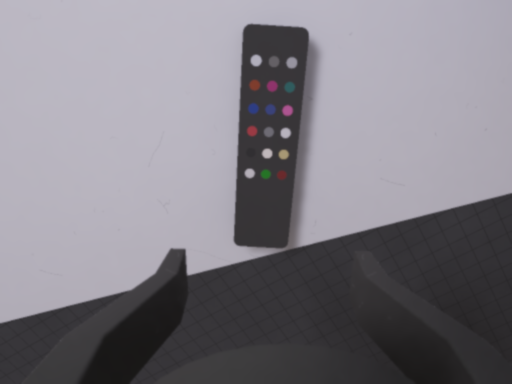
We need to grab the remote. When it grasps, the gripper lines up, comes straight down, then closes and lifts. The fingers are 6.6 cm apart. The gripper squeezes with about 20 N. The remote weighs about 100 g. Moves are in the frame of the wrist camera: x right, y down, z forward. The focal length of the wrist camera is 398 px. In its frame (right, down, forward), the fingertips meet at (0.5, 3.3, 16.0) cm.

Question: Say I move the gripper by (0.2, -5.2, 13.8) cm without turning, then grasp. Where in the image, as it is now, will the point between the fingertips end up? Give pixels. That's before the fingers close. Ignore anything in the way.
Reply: (265, 165)

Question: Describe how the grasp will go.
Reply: It's held firmly, and lifts cleanly.
